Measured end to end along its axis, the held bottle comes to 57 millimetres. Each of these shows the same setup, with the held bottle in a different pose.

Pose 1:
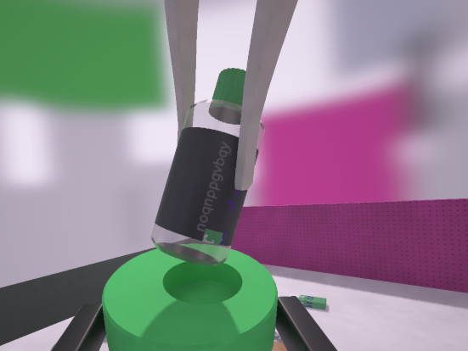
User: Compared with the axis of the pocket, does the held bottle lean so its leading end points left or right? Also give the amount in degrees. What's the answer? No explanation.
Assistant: 17.5 degrees left

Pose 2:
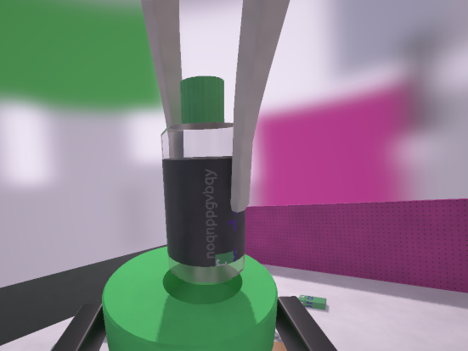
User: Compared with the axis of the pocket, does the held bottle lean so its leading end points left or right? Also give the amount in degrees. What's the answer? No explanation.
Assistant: 0.9 degrees right

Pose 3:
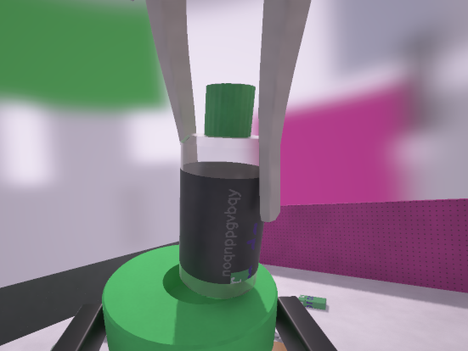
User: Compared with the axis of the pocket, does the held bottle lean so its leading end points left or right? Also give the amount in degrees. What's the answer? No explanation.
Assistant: 3.1 degrees left
